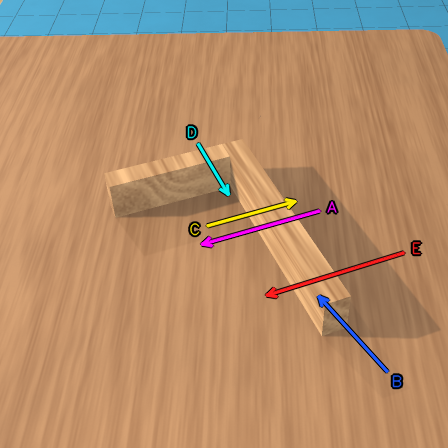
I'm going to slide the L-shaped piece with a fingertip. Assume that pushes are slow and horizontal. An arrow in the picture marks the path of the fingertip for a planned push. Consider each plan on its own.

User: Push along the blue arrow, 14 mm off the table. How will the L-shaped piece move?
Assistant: It slides along with almost no turn.

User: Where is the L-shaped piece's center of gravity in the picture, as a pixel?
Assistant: (237, 209)

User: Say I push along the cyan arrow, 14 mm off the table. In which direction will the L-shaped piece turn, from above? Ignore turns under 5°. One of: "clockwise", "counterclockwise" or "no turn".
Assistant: no turn
